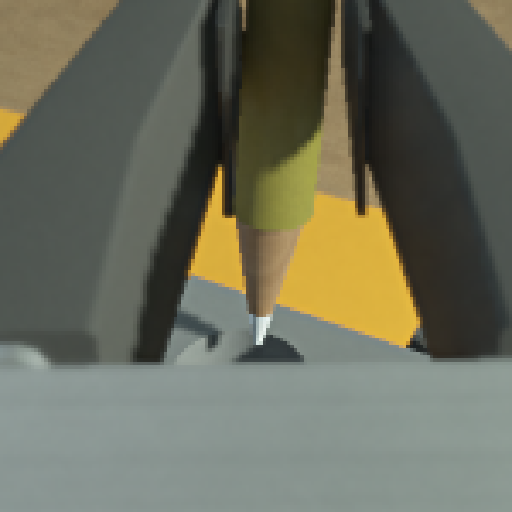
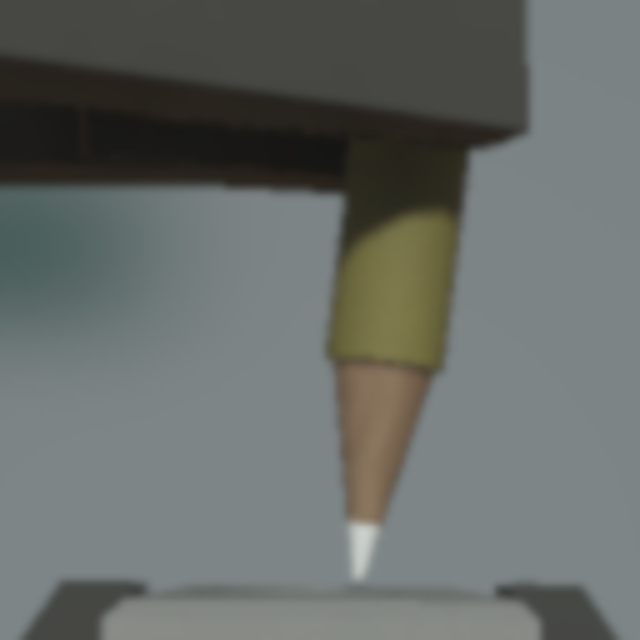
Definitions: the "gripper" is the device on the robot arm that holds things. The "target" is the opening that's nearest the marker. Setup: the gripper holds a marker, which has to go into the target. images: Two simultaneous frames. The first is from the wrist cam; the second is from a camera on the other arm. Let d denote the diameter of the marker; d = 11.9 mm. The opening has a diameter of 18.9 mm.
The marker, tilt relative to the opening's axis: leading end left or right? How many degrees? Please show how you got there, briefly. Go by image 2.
Leading end at (358, 577)
30 mm back along its center line: (395, 273)
If it were straight, that would be at (360, 272)
The difference has a component of 34.2 px right
At about 10.18 px/mm, that's 34.2 / 10.18 = 3.4 mm
Its back end leans asin(3.4 / 30) = 7° that way, so its leading end points left
So: 7 degrees left
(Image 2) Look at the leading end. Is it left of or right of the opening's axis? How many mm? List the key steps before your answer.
Leading end at (358, 577), opening at (301, 588)
Gap along the axis ≈ 1.2 mm
Pushed straight in, it lands at (358, 589)
Its miss has a component of 56.8 px right
Scale that way ≈ 10.12 px/mm
Offset = 56.8 / 10.12 = 5.6 mm
So: 5.6 mm right
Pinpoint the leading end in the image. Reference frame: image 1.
(257, 342)
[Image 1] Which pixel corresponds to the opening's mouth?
(239, 375)
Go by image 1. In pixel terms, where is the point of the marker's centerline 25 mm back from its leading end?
(273, 182)
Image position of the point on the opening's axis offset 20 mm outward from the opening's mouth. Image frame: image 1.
(240, 251)
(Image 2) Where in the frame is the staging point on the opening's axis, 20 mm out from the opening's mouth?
(302, 385)
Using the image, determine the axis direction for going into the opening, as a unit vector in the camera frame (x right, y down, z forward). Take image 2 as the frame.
[-0.01, 1.00, 0.02]
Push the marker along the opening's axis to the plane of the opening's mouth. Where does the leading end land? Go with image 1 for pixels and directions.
(257, 349)
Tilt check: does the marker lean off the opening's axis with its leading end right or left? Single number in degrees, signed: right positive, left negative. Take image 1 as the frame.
-5
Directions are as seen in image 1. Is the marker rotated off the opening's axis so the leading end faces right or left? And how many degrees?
5 degrees left
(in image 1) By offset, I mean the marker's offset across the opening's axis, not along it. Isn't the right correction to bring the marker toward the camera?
Yes
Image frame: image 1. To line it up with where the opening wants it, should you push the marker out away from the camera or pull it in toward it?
Pull in
